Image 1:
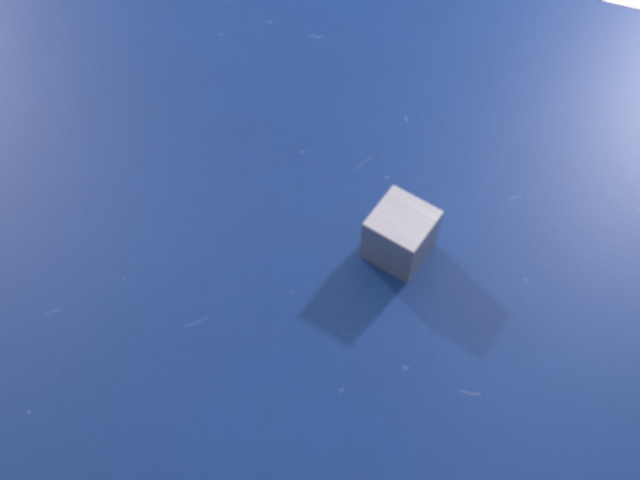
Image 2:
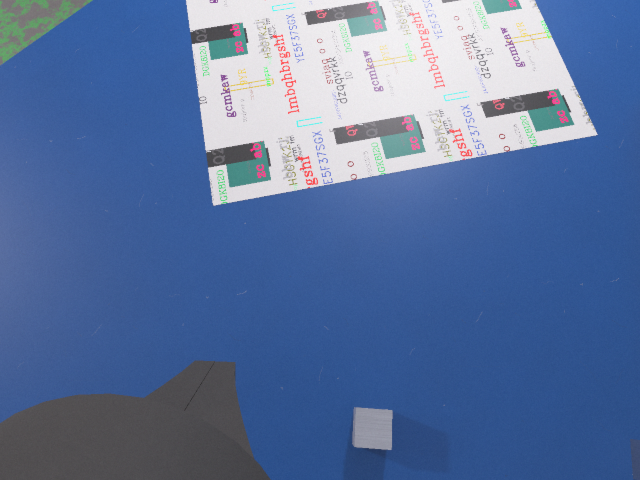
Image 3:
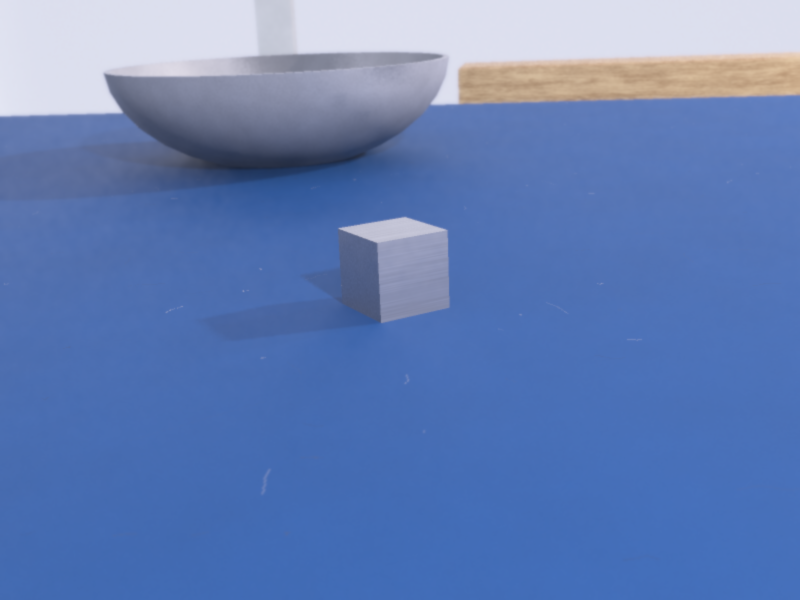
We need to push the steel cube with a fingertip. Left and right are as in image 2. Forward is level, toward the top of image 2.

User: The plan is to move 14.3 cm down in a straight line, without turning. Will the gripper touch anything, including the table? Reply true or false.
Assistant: true
